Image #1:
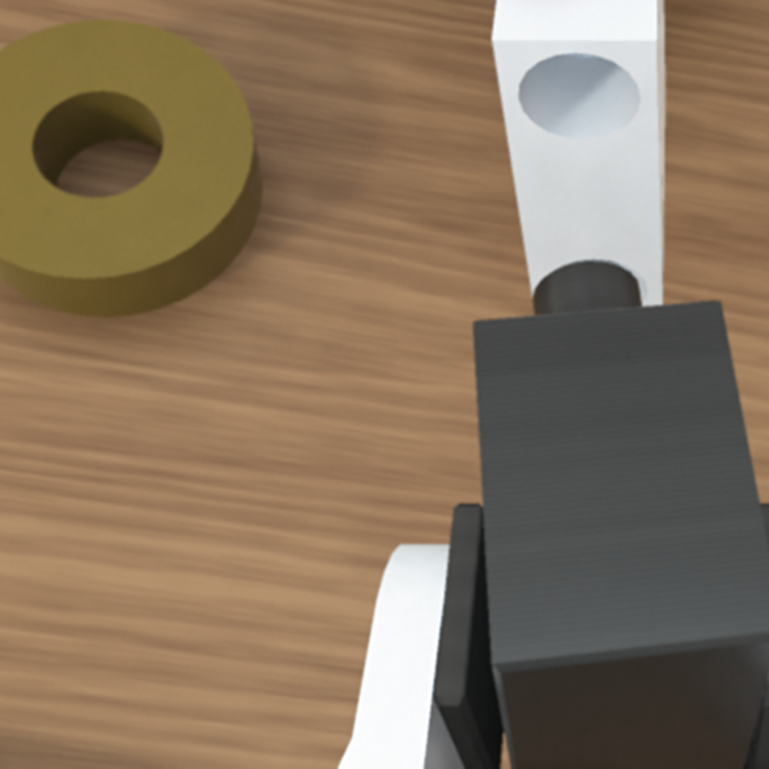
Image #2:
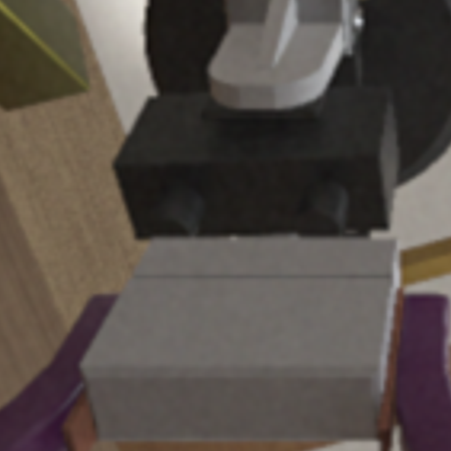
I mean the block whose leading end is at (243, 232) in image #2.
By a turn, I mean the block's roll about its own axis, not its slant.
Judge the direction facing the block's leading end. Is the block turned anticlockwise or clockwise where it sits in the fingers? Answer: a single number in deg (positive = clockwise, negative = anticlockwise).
-3
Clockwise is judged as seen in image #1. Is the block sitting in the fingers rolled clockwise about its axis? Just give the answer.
Yes
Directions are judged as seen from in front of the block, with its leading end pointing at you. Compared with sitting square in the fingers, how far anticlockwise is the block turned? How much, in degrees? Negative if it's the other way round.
3
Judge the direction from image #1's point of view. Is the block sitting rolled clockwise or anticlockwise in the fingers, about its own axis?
Clockwise
